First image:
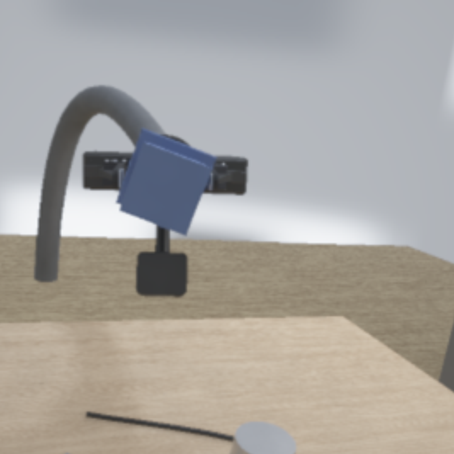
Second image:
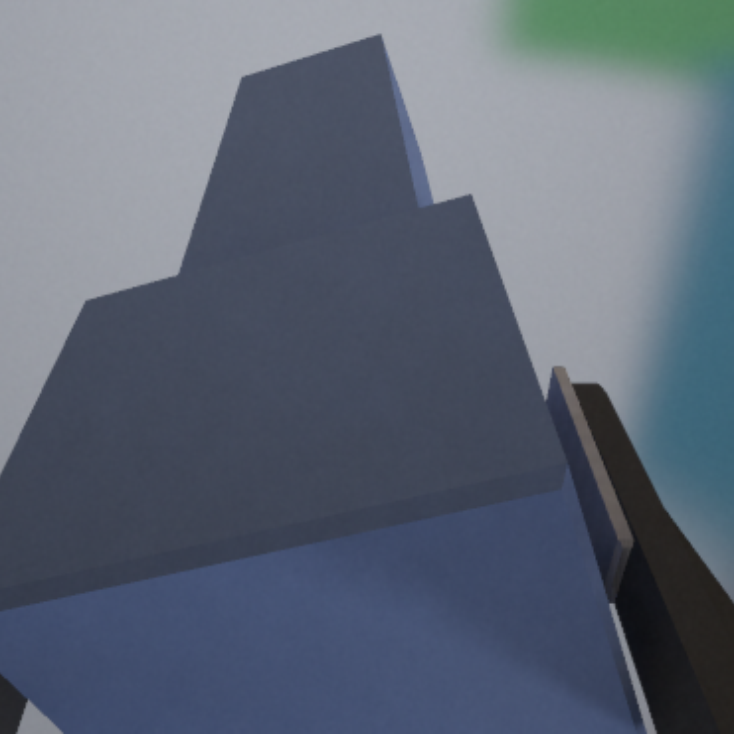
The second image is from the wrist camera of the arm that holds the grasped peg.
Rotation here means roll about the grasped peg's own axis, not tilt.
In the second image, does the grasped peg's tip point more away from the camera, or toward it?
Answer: away
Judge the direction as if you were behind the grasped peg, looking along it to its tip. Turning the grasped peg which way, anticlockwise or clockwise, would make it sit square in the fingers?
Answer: clockwise
